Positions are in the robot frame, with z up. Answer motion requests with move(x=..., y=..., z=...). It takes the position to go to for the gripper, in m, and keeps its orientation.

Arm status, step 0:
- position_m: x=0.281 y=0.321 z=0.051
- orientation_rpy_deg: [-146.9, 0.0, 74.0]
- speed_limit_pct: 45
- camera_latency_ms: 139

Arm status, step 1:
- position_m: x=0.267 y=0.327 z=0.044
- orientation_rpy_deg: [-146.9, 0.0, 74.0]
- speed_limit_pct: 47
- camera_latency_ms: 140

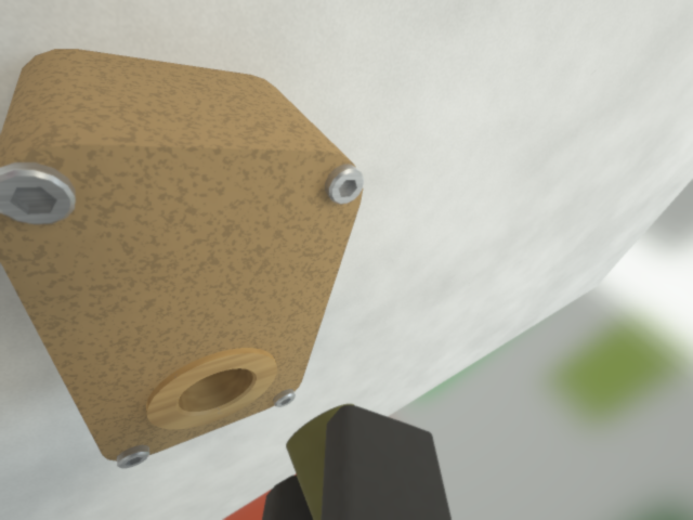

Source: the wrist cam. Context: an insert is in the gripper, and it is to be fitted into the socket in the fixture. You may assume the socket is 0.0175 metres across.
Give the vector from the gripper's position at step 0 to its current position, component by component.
x=-0.014 y=0.006 z=-0.007

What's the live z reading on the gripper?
0.044
